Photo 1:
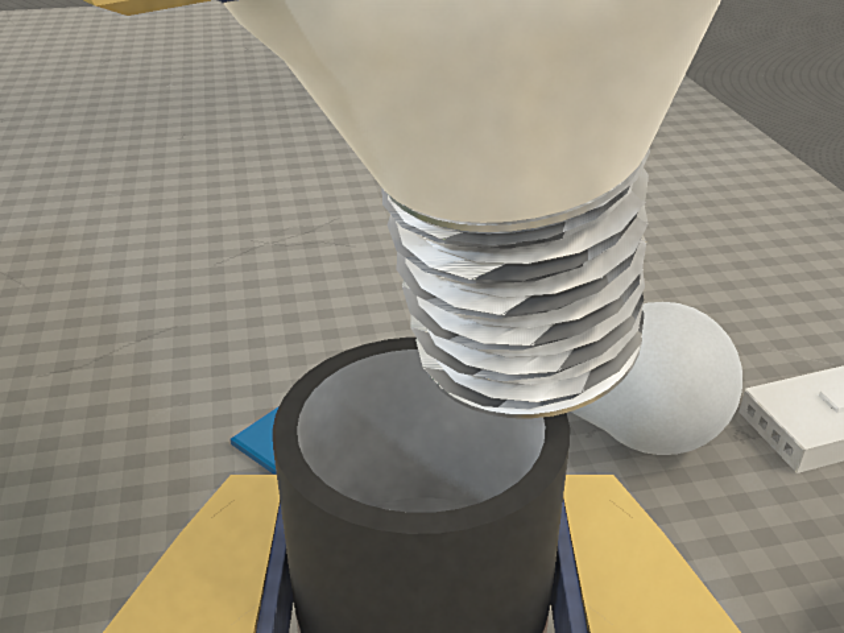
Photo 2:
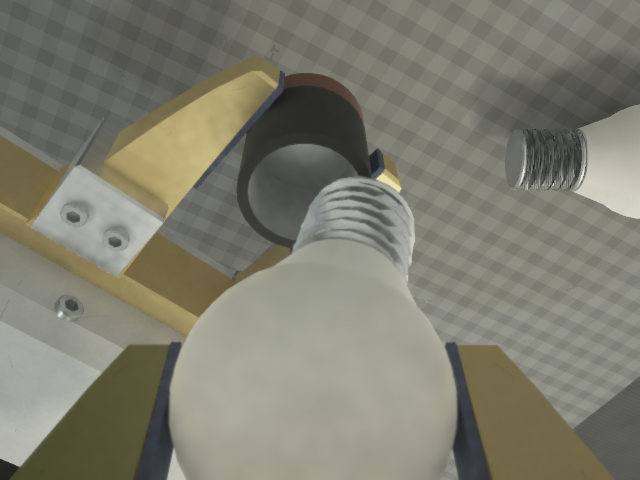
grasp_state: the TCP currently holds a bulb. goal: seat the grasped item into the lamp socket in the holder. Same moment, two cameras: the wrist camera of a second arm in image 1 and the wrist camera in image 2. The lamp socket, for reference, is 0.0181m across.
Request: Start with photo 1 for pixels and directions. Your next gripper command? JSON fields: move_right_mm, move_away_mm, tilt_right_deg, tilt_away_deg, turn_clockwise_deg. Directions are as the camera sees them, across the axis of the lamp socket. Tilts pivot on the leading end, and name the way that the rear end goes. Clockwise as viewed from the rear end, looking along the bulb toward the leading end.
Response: {"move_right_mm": -7.7, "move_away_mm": -4.8, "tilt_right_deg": 8, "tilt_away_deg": 9, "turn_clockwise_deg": 0}
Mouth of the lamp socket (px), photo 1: [421, 421]
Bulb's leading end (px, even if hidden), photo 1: [529, 339]
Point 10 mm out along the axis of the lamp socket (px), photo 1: [420, 306]
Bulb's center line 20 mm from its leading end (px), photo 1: [503, 96]
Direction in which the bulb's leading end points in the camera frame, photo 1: [0.16, 0.74, 0.65]
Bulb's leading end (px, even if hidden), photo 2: [362, 221]
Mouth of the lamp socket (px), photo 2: [305, 194]
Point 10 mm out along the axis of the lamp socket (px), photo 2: [304, 231]
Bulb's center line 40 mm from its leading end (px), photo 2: [306, 428]
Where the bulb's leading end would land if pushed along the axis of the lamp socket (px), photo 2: [360, 206]
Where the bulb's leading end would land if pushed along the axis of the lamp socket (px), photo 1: [525, 385]
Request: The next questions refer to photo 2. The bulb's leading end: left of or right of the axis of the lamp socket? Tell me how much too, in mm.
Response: Right, 8.8 mm
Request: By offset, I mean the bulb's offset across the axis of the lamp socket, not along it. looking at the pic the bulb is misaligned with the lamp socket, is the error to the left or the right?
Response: to the right
